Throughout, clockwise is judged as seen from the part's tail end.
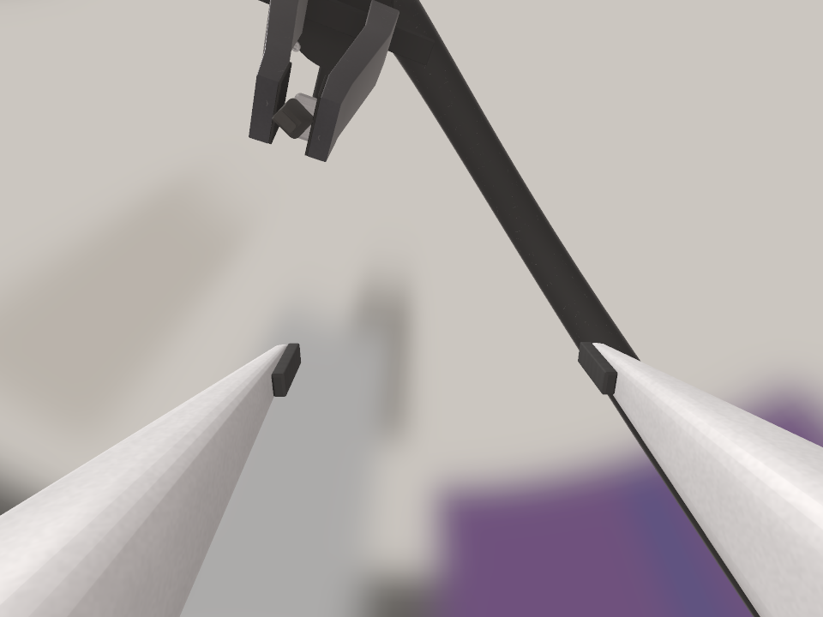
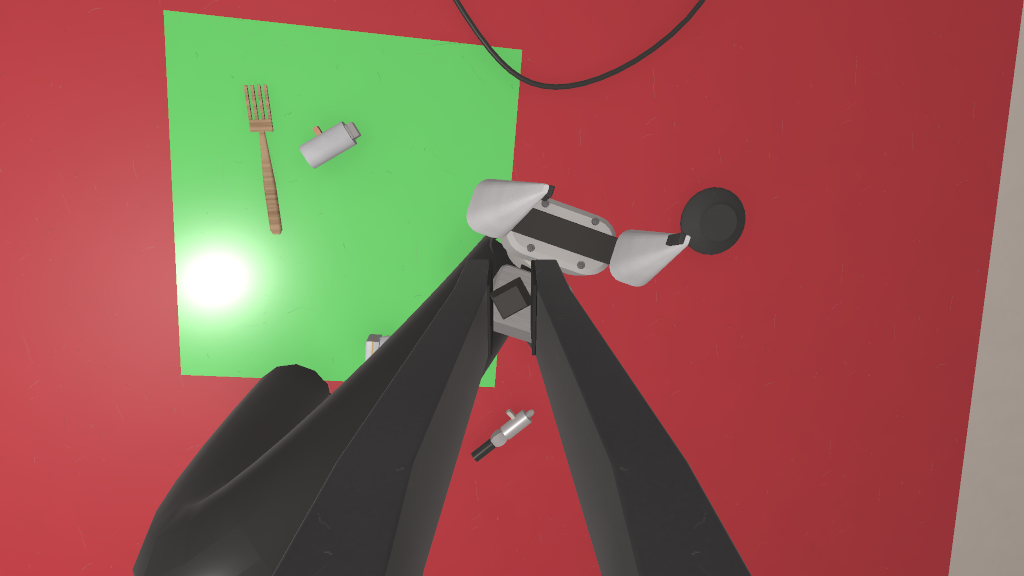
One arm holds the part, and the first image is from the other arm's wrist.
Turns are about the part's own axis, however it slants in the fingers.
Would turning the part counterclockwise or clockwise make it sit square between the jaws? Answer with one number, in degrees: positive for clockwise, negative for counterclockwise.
28.5

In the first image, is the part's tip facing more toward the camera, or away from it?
Toward

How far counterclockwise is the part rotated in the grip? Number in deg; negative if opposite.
28.5
